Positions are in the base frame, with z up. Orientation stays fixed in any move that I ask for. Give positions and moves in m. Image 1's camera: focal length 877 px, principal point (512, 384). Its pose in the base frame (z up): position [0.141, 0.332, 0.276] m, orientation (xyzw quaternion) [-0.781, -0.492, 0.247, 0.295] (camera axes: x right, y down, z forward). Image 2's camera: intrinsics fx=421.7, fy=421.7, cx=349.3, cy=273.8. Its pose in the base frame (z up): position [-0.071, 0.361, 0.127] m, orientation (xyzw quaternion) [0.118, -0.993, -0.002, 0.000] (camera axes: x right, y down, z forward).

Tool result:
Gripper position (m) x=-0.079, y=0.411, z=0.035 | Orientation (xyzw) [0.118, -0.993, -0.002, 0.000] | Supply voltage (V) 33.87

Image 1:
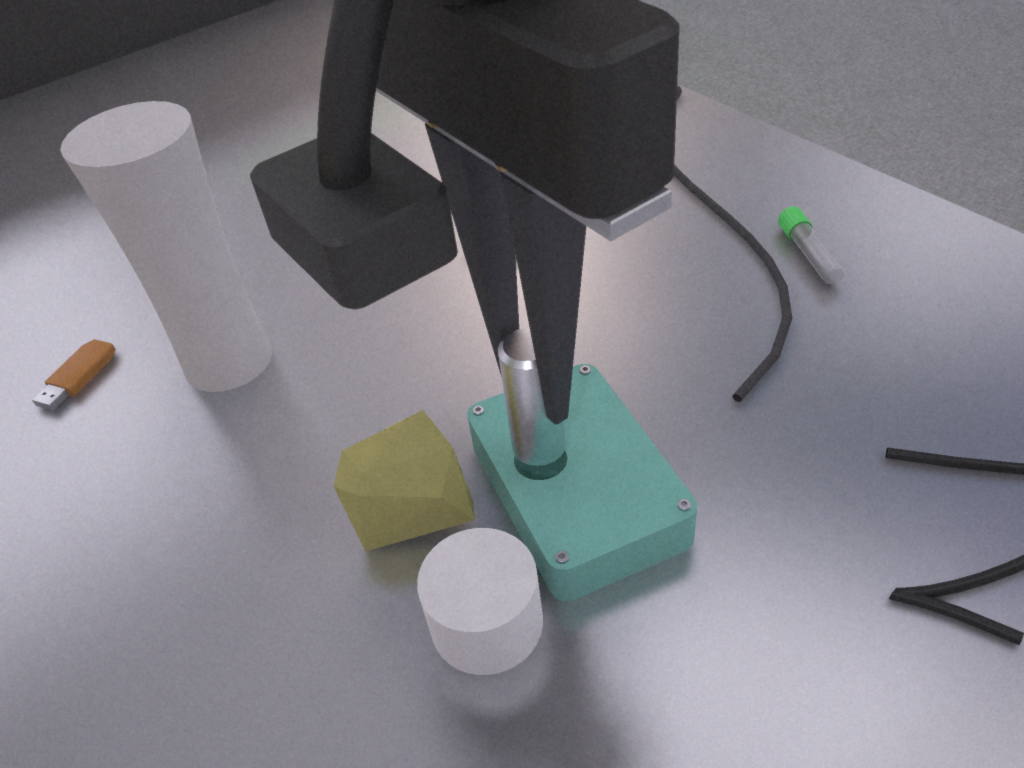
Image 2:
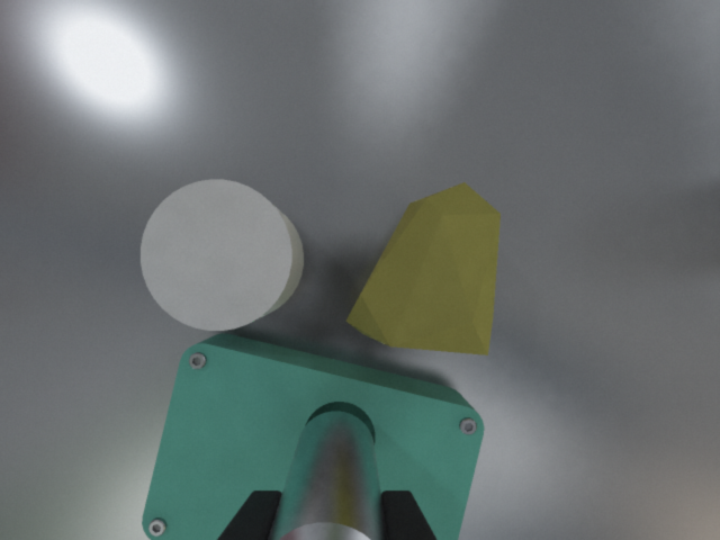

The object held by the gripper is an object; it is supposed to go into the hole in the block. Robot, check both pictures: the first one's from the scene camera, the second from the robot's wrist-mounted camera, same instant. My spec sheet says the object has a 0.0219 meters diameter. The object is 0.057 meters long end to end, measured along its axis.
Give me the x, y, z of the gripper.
x=-0.079, y=0.411, z=0.035
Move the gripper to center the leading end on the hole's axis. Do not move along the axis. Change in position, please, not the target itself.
x=-0.001, y=0.000, z=0.000
